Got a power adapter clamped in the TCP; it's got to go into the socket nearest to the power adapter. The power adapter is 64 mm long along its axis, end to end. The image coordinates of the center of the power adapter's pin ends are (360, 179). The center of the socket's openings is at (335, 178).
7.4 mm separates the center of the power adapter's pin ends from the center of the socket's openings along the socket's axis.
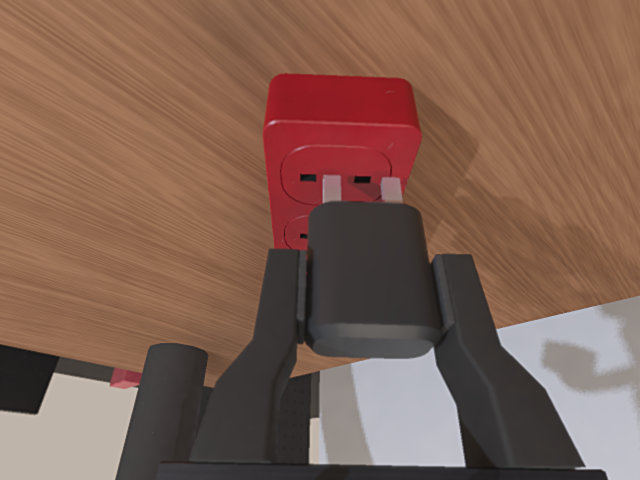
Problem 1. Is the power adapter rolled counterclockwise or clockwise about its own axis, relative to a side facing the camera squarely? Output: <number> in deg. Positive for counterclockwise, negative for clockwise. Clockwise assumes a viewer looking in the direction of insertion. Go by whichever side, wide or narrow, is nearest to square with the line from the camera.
-10
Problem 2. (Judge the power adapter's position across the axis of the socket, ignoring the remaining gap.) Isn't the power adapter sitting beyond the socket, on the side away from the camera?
No
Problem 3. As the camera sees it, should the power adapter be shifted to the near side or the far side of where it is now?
the far side
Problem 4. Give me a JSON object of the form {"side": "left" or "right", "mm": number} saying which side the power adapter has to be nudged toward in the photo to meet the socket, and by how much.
{"side": "left", "mm": 9.9}
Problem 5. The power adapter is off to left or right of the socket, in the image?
Right
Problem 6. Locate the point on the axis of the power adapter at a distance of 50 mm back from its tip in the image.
(368, 301)
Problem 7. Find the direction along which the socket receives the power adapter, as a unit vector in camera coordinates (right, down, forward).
[0.02, -0.84, 0.55]
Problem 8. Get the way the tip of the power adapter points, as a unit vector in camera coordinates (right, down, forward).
[0.02, -0.84, 0.55]
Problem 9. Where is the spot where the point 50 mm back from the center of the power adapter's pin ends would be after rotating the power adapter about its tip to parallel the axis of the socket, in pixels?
(368, 301)
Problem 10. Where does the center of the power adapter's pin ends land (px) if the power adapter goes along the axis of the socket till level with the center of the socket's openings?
(359, 165)
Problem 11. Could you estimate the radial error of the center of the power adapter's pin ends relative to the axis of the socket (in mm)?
12.1 mm
